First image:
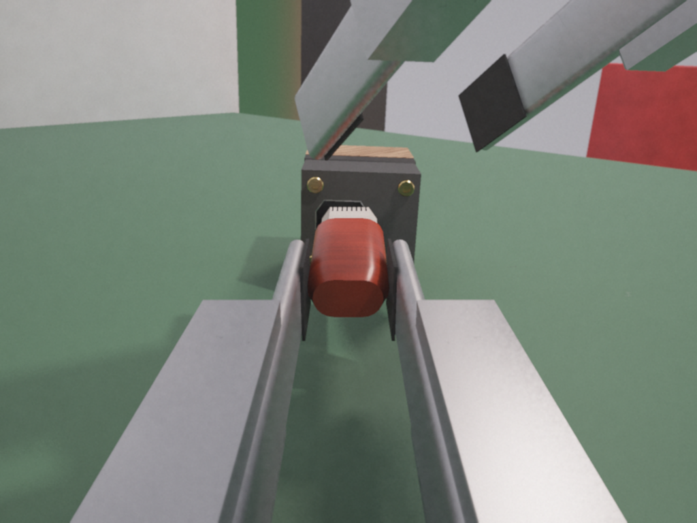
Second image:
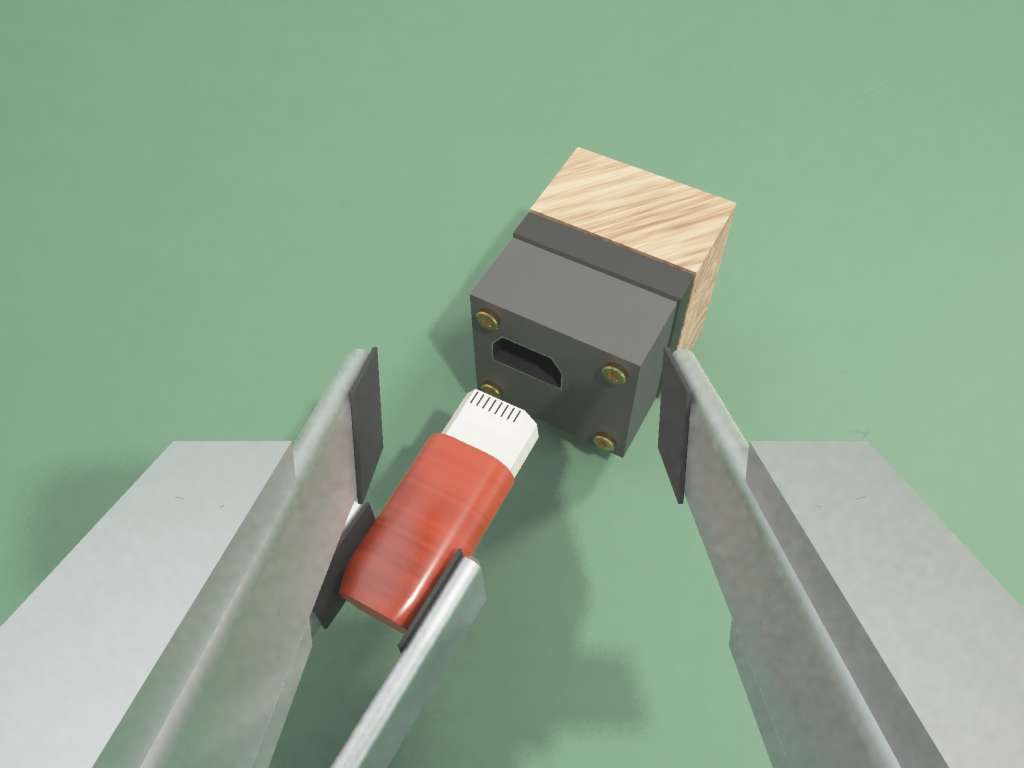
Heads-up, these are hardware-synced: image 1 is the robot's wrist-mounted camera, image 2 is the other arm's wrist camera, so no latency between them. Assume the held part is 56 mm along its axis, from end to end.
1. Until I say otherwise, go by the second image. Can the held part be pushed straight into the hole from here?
Not yet. Swing the held part's rear end 6° closer to the camera, pivoting on its tip. Turn it 2° clockwise, as seen from its rear end. Move the held part 1.8 mm left and 3.6 mm farther from the camera. Then push it straight in.
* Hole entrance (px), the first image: x=341, y=215
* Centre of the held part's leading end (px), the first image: x=349, y=221
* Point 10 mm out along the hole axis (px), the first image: x=341, y=222
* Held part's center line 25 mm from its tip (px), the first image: x=348, y=250
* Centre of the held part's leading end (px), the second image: x=502, y=410
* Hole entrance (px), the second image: x=526, y=361
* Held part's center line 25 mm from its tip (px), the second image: x=449, y=496
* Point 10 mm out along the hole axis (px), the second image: x=507, y=389
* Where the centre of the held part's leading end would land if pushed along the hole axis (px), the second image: x=536, y=358
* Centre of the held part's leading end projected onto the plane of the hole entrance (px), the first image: x=349, y=208
